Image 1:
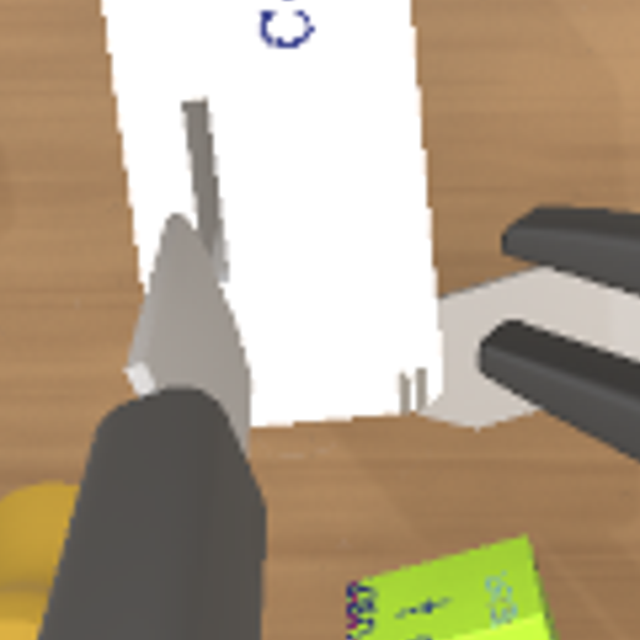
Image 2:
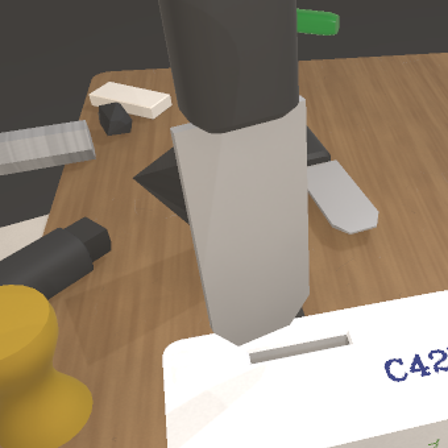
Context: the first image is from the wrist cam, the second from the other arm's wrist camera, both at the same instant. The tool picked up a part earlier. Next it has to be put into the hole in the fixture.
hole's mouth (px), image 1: (206, 195)
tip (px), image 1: (213, 277)
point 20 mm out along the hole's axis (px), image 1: (192, 247)
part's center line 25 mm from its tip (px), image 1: (201, 353)
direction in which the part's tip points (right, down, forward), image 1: [-0.03, -0.30, 0.95]
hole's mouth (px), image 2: (299, 347)
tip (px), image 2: (263, 334)
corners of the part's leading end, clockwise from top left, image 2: (236, 343), (288, 322), (290, 324), (238, 346)
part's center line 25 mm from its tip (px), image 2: (255, 251)
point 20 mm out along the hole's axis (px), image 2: (296, 287)
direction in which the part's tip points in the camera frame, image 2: [-0.03, 0.72, 0.70]
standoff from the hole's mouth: 7.6 mm
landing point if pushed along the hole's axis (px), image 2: (266, 355)
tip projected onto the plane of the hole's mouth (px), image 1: (217, 256)

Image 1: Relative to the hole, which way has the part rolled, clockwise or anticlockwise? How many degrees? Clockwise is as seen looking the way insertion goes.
16° anticlockwise

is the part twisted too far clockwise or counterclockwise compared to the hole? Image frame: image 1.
counterclockwise

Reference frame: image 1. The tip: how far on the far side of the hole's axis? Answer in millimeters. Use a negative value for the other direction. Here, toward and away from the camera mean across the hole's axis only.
+7.5

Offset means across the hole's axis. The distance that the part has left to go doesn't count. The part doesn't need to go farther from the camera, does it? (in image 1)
No, it doesn't.

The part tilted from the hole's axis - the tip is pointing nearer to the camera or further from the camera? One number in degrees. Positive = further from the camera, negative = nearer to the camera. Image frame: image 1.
+1

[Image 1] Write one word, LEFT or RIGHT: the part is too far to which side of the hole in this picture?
RIGHT

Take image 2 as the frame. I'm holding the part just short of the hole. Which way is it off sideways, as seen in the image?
Left.
